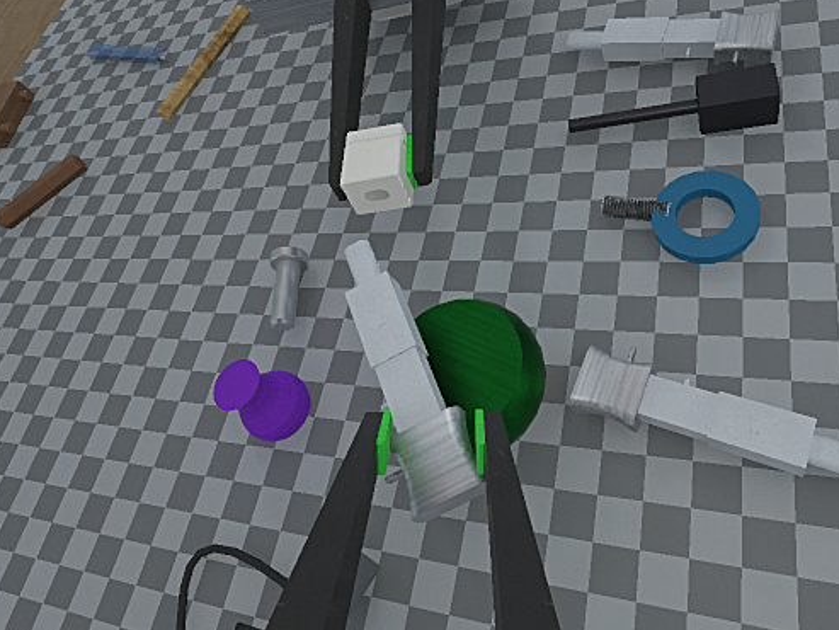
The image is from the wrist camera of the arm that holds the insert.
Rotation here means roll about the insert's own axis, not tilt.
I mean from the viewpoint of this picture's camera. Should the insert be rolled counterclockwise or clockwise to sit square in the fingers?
Clockwise
